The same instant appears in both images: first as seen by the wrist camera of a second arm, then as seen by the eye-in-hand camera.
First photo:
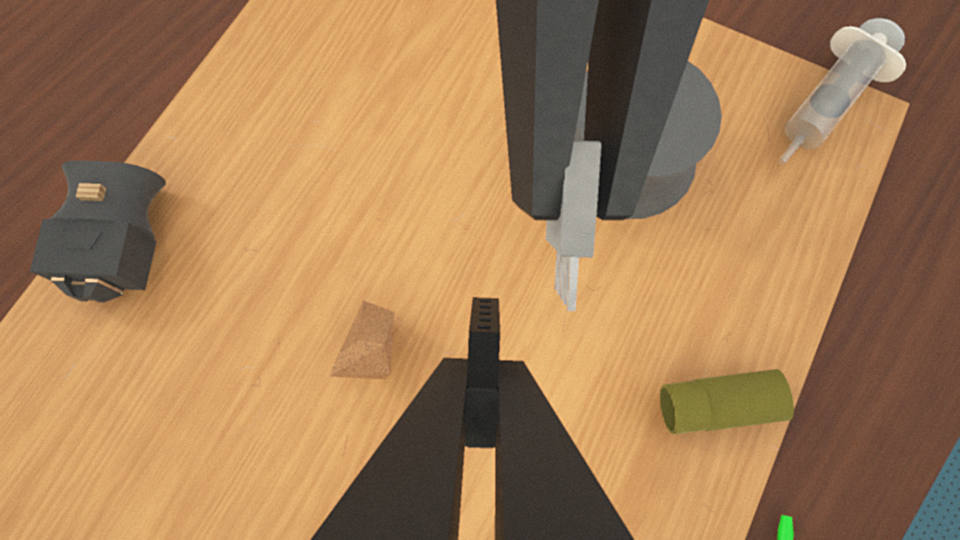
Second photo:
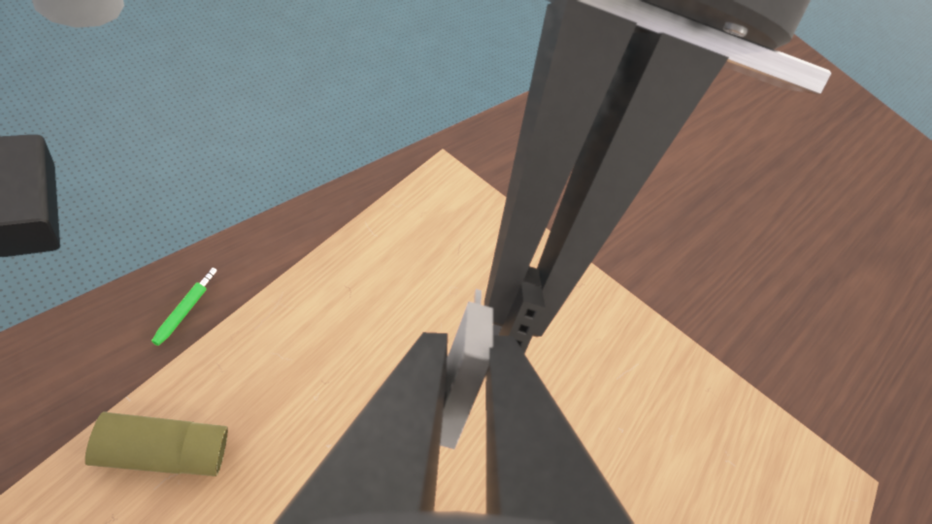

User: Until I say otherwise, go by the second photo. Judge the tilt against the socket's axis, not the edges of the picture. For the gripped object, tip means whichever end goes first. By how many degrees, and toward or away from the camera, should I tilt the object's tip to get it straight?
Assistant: 2.6 degrees, away from the camera.
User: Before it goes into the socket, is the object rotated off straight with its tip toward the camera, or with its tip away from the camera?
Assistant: It's rotated with its tip toward the camera.
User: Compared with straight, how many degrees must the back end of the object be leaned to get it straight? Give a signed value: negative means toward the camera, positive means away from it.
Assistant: -2.6°
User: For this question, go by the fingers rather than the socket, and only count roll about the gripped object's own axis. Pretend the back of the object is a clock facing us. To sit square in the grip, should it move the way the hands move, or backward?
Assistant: It should move backward, 15.5°.
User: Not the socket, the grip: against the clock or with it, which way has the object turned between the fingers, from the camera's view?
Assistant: with
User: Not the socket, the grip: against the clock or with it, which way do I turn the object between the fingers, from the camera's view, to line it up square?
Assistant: against
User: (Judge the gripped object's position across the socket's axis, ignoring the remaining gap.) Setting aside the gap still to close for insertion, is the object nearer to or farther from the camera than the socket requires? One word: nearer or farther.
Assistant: nearer
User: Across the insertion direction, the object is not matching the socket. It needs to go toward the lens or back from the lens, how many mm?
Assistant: Back from the lens, 10 mm.
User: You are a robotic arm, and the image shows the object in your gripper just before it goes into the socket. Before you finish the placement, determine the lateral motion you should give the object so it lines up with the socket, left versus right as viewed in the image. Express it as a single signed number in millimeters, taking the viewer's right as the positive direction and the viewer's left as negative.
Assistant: +14 mm
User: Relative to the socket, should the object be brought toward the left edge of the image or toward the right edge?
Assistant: It should be brought toward the right edge.
